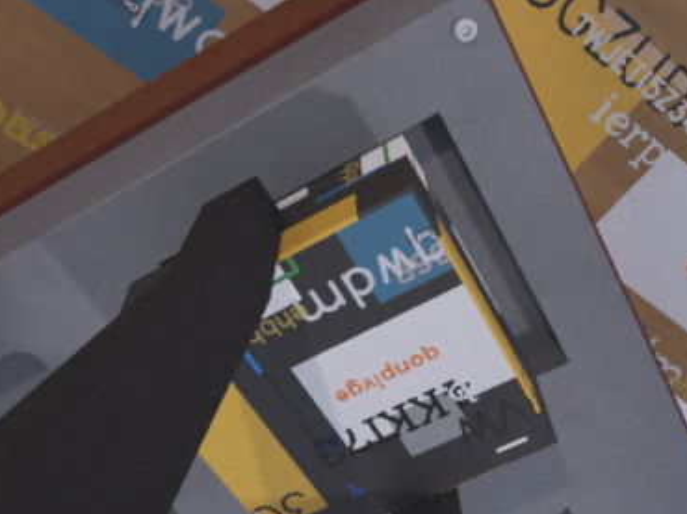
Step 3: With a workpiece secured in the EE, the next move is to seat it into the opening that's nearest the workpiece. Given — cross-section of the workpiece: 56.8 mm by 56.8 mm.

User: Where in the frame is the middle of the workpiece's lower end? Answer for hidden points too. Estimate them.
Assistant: (339, 327)
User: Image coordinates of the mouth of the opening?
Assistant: (370, 314)
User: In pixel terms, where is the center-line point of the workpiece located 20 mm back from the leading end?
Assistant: (341, 387)
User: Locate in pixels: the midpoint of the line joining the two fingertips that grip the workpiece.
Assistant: (341, 356)
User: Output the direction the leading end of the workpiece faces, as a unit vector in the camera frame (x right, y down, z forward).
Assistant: [-0.02, -0.53, 0.85]
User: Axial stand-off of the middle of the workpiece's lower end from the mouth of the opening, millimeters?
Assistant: 13.7 mm
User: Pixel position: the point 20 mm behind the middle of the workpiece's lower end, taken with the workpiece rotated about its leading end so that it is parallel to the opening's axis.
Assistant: (339, 387)
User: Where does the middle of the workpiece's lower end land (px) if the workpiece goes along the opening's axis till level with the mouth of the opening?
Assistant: (340, 293)
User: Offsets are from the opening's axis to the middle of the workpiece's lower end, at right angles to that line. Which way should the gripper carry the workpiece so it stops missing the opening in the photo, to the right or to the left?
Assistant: It should carry it to the right.
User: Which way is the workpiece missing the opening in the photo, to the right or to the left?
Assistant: It's missing it to the left.
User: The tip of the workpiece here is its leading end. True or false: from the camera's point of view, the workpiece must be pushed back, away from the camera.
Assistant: True
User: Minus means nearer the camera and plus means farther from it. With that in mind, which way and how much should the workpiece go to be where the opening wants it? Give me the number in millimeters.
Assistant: +5.2 mm
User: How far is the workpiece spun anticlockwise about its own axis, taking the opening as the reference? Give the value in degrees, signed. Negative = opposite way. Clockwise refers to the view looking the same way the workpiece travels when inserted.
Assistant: 0
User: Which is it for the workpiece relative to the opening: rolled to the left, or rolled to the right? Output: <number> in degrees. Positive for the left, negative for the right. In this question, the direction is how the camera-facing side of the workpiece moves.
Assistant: 0
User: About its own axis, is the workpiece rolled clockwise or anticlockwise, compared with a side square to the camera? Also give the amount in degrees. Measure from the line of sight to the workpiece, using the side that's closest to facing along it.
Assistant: Anticlockwise, 28°
